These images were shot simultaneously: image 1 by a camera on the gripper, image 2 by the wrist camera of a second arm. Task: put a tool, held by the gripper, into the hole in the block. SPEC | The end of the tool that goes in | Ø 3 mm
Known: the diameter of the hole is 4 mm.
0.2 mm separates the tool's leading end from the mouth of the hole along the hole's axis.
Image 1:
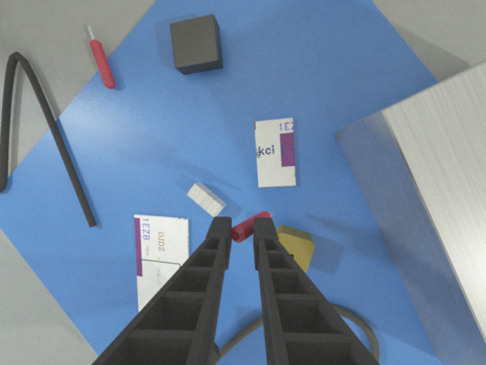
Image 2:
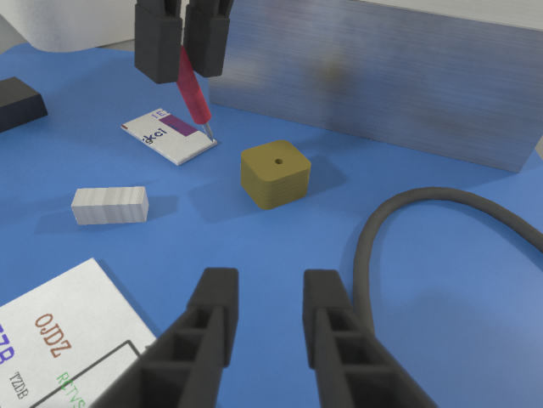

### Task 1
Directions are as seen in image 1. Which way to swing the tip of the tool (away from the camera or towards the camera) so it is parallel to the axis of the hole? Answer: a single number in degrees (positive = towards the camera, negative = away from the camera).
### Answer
1.4
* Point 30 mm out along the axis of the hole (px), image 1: (293,281)
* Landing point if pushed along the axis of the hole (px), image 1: (273,211)
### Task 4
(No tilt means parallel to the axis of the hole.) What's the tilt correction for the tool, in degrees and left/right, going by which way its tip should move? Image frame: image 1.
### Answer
18.1° left
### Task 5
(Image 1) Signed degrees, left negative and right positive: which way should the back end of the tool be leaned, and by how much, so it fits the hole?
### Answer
+18.1°
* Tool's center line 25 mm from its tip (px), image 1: (258,220)
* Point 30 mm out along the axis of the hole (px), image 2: (284,103)
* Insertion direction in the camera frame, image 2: [-0.06, 0.73, 0.68]
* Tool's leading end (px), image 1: (273,211)
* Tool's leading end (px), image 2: (212,141)
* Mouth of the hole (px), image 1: (291,256)
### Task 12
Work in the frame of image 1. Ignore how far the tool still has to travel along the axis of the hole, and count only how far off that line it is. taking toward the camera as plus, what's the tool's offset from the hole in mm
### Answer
+32.8 mm
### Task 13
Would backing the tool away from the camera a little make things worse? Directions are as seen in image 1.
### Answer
No
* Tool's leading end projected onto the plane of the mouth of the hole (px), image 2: (212,141)
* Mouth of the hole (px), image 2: (278,161)
